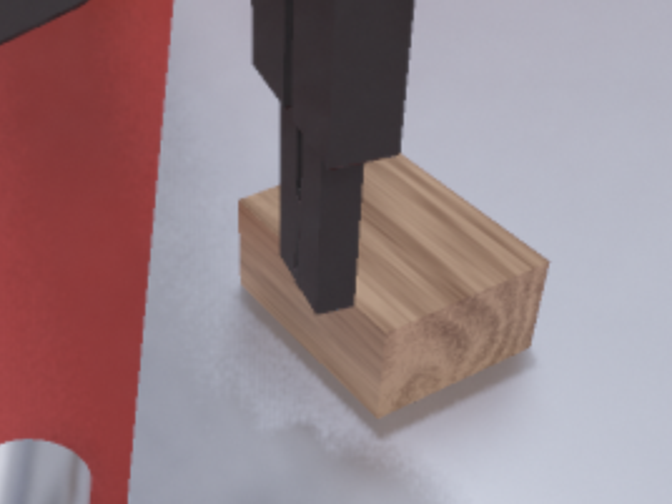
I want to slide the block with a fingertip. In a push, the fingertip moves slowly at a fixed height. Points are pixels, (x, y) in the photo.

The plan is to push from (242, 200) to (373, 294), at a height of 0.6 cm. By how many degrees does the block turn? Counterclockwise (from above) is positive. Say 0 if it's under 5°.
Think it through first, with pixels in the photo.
In the photo, it goes mostly right.
The center of mass is at (383, 273). Projected to the push's height, it's at (380, 299).
The push's line passes through the center of mass.
Pushing right, through the center of mass, slides it with almost no turn.
Answer: 0
